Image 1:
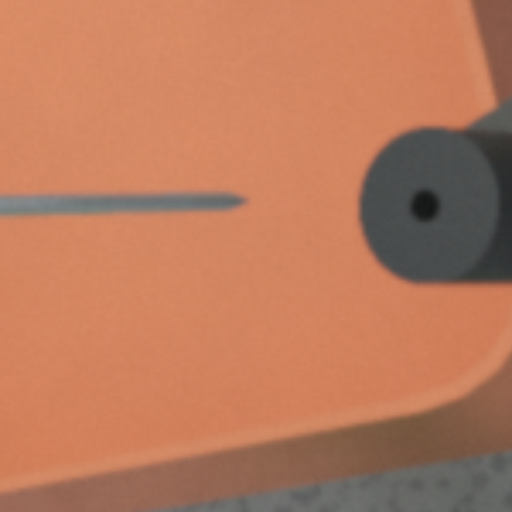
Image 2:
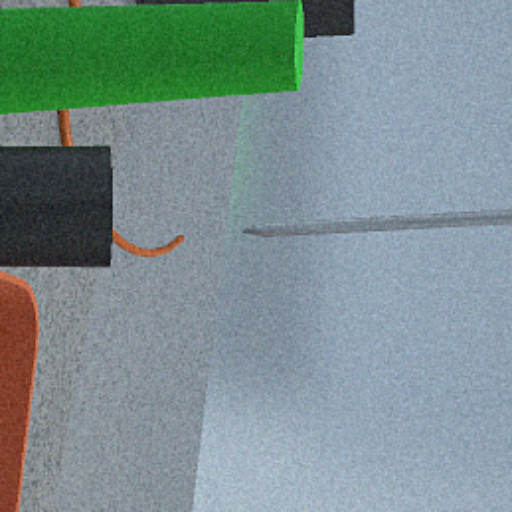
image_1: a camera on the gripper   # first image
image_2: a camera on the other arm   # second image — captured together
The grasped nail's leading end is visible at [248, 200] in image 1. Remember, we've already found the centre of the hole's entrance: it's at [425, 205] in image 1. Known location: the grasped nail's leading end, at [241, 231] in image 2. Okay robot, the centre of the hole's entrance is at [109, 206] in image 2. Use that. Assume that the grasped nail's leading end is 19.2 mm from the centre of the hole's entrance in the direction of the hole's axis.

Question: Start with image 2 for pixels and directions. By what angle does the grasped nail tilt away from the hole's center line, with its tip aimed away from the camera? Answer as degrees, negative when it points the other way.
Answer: 1

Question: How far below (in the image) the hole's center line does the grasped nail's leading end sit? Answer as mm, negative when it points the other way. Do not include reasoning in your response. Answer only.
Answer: 3.5

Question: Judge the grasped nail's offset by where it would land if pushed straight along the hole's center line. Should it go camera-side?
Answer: Yes.

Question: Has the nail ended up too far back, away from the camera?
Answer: Yes

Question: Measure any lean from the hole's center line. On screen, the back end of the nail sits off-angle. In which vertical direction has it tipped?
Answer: Up
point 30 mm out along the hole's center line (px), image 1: [222, 197]
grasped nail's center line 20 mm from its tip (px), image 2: [386, 223]
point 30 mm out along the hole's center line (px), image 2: [332, 206]
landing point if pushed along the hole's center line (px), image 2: [107, 230]
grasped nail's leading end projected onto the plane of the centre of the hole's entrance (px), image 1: [371, 205]

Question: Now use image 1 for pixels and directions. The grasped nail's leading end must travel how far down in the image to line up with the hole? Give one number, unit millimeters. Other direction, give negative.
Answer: -0.3

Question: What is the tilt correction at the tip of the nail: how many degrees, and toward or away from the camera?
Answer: 2° toward the camera

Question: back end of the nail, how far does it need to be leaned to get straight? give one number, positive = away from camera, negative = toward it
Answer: +2°
